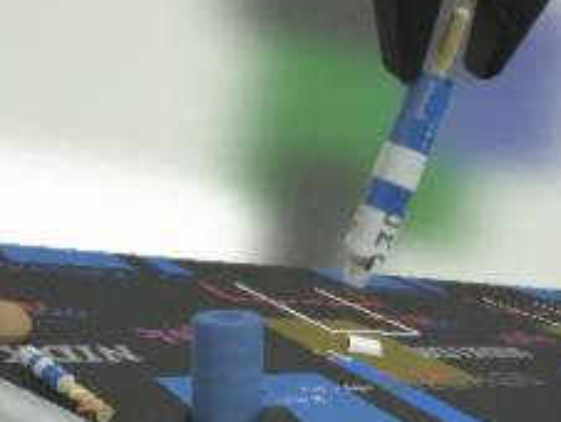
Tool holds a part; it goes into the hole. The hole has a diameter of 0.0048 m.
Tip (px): (352,283)
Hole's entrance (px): (227,316)
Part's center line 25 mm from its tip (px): (403,156)
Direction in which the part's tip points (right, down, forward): [-0.36, 0.93, 0.08]
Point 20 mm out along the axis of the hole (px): (230,178)
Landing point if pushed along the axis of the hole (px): (352,288)

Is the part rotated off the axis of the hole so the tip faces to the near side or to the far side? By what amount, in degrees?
1 deg to the far side

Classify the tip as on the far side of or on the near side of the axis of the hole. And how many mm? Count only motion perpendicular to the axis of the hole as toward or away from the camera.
28.4 mm to the far side

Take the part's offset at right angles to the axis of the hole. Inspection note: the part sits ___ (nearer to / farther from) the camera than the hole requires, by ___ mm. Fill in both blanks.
Farther from, 28.4 mm

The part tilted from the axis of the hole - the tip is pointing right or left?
Left

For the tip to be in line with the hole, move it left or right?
Left

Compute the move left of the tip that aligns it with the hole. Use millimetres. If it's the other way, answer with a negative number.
20.2
